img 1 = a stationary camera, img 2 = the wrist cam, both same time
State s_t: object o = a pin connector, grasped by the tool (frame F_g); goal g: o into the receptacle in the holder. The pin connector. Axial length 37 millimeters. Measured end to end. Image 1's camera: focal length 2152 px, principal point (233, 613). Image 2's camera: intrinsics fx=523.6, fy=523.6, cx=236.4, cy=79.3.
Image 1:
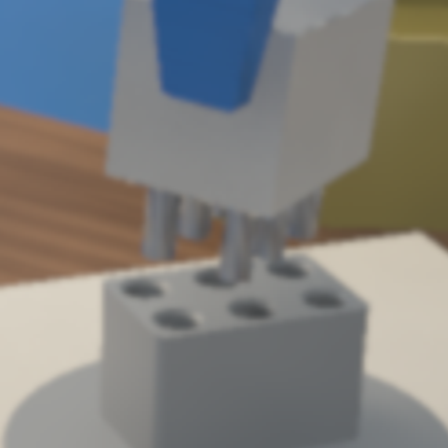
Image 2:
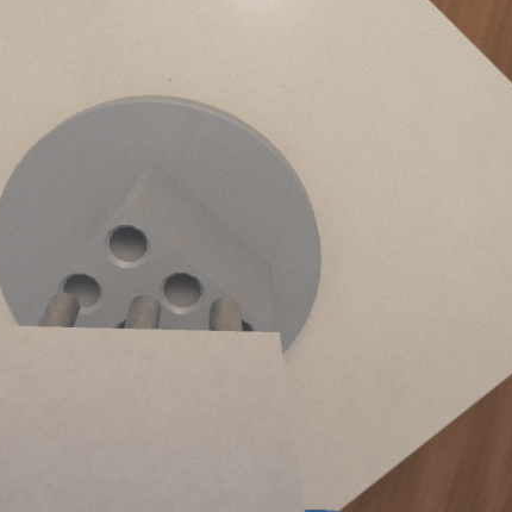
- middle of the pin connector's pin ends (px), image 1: (230, 244)
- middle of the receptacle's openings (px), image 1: (235, 293)
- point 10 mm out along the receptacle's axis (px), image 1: (239, 228)
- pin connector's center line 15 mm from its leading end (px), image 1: (244, 144)
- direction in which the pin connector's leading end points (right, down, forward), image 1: [-0.13, 0.87, 0.48]
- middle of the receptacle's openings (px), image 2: (157, 316)
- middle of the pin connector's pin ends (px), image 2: (145, 342)
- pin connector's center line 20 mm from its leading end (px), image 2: (120, 469)
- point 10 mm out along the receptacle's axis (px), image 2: (145, 359)
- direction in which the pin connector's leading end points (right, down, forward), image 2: [-0.02, -0.26, 0.97]
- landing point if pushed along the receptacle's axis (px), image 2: (154, 310)
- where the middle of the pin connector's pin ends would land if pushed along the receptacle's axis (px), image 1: (227, 293)

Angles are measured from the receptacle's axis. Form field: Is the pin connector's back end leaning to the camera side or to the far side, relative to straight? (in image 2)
The back end leans 2° to the far side.

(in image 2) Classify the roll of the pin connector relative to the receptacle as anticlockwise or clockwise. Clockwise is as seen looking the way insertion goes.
anticlockwise

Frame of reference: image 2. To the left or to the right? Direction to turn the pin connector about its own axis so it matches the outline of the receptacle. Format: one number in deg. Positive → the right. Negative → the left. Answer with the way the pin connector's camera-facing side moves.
40

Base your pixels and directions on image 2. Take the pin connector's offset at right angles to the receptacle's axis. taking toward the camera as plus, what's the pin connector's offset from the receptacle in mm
+1 mm

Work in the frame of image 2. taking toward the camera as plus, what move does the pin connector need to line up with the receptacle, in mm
-1 mm

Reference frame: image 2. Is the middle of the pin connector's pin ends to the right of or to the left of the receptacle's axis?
left

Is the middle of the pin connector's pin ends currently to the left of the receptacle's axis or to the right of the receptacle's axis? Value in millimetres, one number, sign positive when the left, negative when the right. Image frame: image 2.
1

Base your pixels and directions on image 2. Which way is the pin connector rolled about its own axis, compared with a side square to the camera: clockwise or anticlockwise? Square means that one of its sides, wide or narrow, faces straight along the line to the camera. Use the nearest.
anticlockwise
